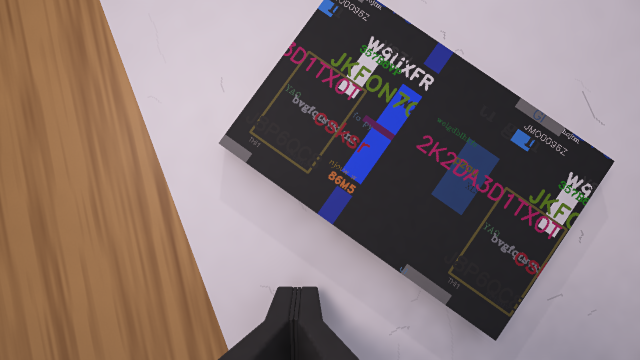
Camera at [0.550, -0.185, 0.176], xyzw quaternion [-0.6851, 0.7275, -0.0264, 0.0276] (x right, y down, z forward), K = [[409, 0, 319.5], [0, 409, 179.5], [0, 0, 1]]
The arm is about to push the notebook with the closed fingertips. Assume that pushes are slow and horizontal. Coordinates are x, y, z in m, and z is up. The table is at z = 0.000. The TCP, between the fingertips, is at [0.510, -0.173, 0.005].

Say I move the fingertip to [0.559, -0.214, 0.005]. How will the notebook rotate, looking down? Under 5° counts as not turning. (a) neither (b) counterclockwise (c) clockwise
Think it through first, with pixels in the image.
The push goes from [297, 309] to [389, 185].
In the image, it goes mostly up.
The center of mass is at [412, 154].
The push's line passes through the center of mass.
Pushing up, through the center of mass, slides it with almost no turn.
Answer: a

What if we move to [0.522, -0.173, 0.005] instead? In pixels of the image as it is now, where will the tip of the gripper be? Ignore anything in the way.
[296, 280]

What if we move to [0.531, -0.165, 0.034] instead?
[268, 270]

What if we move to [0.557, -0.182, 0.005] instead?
[314, 195]
